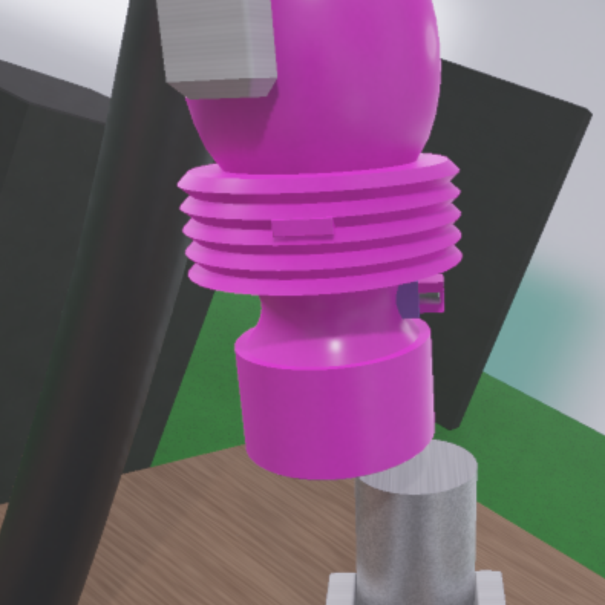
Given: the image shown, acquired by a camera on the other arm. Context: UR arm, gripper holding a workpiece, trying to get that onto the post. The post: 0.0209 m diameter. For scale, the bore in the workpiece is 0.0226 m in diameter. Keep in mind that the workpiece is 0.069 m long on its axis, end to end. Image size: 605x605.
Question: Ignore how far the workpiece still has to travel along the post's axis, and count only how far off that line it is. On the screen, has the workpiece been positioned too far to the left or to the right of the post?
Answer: It has been positioned too far to the left.

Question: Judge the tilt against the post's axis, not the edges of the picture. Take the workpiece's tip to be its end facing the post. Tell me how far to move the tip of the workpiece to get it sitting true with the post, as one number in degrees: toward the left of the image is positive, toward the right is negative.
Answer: 3°

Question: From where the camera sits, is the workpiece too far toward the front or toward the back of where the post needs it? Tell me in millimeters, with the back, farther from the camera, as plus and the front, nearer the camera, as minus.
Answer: -9.9 mm

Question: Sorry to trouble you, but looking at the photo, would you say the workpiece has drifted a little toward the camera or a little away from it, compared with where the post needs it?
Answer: toward
